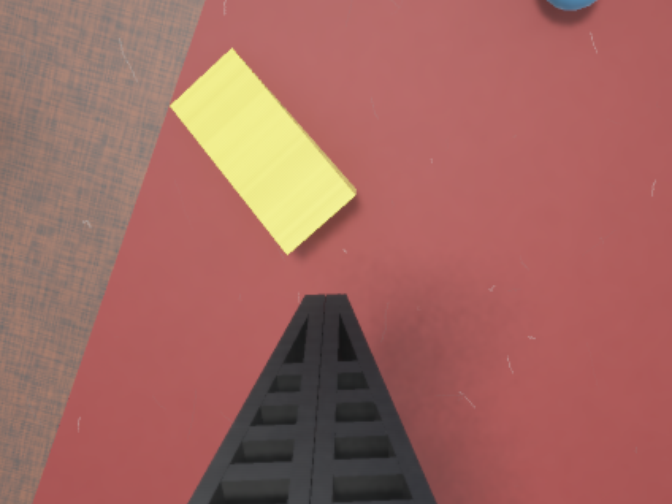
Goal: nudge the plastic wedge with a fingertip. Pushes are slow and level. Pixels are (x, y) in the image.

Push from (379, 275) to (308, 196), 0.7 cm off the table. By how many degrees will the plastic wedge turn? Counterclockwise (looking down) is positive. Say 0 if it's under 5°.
0
